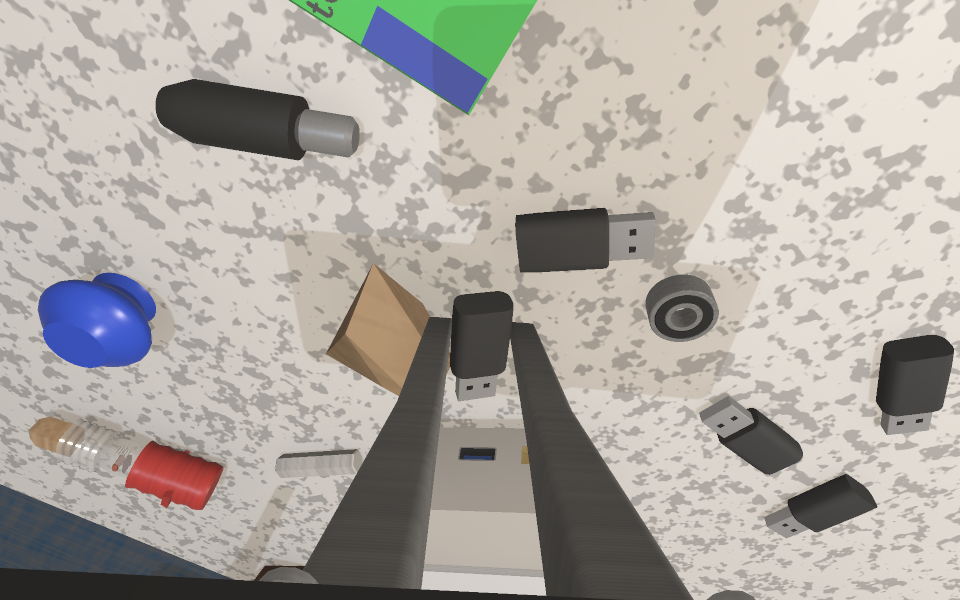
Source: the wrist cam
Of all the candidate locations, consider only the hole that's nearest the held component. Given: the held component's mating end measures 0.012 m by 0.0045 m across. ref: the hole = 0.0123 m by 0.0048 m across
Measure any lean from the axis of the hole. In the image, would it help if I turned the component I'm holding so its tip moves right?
Yes
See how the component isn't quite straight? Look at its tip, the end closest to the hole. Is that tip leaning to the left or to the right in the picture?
Left
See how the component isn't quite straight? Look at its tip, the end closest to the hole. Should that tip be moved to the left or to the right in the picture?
Right
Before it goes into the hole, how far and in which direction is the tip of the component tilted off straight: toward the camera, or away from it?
2° away from the camera
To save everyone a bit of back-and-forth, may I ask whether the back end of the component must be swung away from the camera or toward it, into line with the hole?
Away
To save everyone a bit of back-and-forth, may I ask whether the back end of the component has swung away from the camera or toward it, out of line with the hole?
Toward
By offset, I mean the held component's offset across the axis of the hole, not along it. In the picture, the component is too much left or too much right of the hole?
Too much right
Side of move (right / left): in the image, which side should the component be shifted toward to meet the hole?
Left
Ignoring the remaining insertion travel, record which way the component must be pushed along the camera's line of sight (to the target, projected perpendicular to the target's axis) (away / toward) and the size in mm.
Away, 1 mm
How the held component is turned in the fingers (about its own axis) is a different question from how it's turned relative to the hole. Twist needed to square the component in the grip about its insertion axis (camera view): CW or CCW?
CW
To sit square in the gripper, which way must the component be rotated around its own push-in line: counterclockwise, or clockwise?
It must be rotated clockwise, by 15 degrees.
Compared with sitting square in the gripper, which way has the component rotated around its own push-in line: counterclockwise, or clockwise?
It has rotated counterclockwise, by 15 degrees.
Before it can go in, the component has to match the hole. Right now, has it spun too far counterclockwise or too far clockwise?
counterclockwise
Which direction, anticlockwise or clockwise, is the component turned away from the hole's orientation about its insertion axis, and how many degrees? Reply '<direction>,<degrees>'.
anticlockwise,20
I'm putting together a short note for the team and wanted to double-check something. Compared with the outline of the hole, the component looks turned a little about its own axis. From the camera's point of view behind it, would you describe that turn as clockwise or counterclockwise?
Counterclockwise
